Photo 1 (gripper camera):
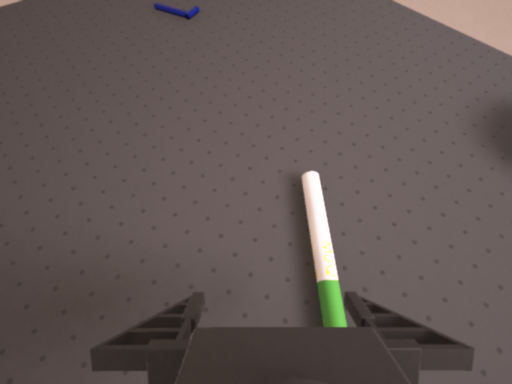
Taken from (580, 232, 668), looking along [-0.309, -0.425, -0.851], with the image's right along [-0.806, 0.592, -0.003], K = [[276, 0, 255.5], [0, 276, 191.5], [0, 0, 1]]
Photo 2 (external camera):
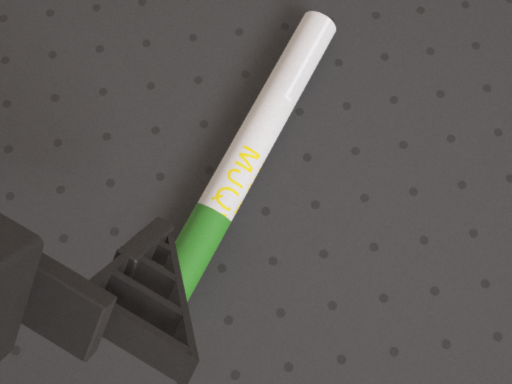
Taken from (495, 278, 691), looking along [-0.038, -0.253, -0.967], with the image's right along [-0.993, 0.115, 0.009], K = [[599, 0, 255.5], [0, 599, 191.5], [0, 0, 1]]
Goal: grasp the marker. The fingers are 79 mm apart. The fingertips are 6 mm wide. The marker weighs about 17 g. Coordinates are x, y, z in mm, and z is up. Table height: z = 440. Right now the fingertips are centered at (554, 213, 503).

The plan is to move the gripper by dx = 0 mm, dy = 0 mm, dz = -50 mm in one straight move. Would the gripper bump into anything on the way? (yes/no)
yes

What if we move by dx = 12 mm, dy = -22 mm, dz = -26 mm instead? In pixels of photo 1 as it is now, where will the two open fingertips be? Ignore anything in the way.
(178, 289) and (296, 289)

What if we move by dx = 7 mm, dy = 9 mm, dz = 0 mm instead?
(201, 319) and (346, 319)
